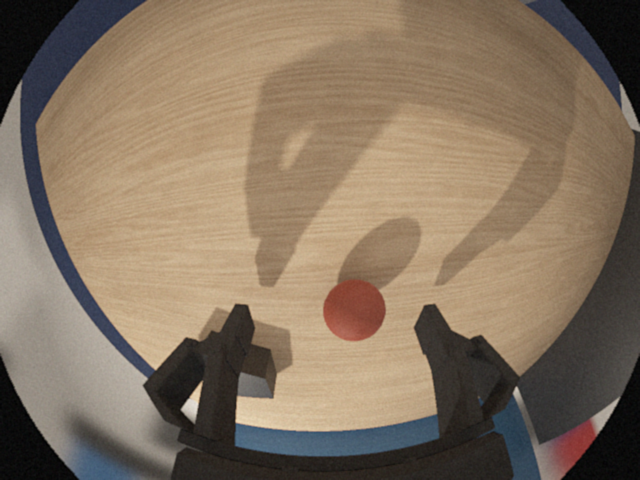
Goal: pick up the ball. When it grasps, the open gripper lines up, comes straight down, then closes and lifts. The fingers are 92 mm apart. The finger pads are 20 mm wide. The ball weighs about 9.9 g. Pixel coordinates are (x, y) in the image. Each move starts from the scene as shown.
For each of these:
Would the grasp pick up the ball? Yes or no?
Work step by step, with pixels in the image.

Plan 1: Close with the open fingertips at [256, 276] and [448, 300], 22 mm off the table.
Way in: clear.
The fingers overlap it by 7 mm from their tips.
They meet a corner or a slope.
That's too steep for friction to hold.
Answer: No

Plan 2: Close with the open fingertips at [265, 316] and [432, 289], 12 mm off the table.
Way in: clear.
The fingers overlap it by 19 mm from their tips.
Width at the pads: 31 mm
Once gripped, the pads press on it head-on.
Weight: about 9.9 g
Center of mass: [354, 310], 0 mm horizontally from the middle of where it's gripped
The pads can hold that.
Answer: Yes

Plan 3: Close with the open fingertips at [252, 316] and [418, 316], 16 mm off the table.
Way in: clear.
The fingers overlap it by 16 mm from their tips.
Width at the pads: 30 mm
Once gripped, the pads press on it head-on.
Weight: about 9.9 g
Center of mass: [354, 310], 7 mm horizontally from the middle of where it's gripped
The pads can hold that.
Answer: Yes
